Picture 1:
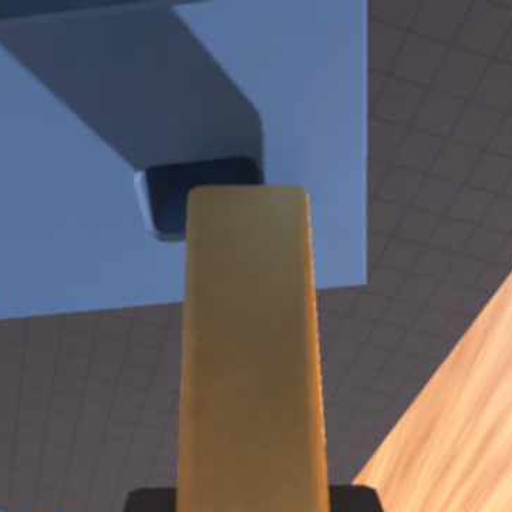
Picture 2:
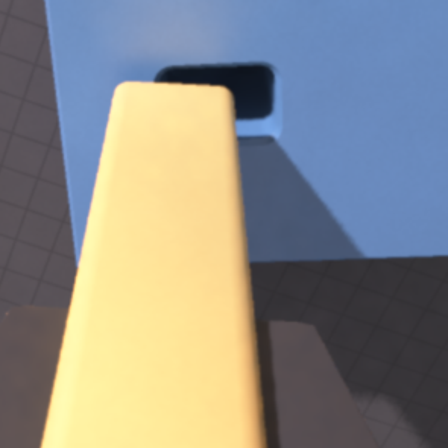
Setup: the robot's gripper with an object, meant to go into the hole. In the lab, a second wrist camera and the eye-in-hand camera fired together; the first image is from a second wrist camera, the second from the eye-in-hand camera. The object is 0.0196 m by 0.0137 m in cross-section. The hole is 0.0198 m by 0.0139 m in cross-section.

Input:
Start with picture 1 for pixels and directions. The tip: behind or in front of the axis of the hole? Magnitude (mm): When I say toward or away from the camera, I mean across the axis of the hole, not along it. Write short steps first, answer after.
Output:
Picture 1: tip at [248, 215], hole at [203, 201]
Picture 2: tip at [172, 118], hole at [218, 106]
Let g be the gap along the axis, d the offset away from picture 1's camera, and s the offset to the right in picture 1
s ≈ 7.6 mm
In picture 1 it looks 1.9 mm out along the axis: 0.63 g + 0.78 d - 0.03 s = 1.9
In picture 2 it looks 1.7 mm out along the axis: 0.42 g - 0.9 d - 0.14 s = 1.7
Solving: g = 4.6 mm, d = -0.9 mm
Answer: 0.9 mm in front
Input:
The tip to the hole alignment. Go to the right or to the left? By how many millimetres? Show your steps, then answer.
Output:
Tip at [248, 215], hole at [203, 201]
Gap along the axis ≈ 4.6 mm
Pushed straight in, it lands at [247, 197]
Its miss has a component of 44.8 px to the right
Scale that way ≈ 5.89 px/mm
Offset = 44.8 / 5.89 = 7.6 mm
Answer: 7.6 mm left
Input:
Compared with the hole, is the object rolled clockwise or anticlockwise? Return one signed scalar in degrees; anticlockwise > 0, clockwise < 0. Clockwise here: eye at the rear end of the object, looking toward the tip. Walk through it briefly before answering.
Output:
Across its tip, its midline runs from [196, 216] to [299, 215]
Matched to the hole, that would run from [197, 221] to [299, 210]
So it's rolled about 6° clockwise
Answer: -6
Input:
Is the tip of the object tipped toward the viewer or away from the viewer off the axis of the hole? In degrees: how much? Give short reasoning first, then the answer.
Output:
If it were straight, the object would be seen about 40° from end-on
It's seen about 40° from end-on
Its rear end leans 40 - 40 = 0°
Answer: 0°
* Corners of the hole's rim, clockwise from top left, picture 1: [136, 172], [256, 158], [265, 228], [154, 239]
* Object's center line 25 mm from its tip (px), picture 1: [250, 328]
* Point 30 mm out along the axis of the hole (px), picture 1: [200, 334]
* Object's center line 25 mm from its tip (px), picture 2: [168, 196]
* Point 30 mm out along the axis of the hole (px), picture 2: [223, 196]
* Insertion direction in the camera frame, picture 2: [0.04, -0.38, 0.92]
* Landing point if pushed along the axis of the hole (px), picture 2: [173, 107]
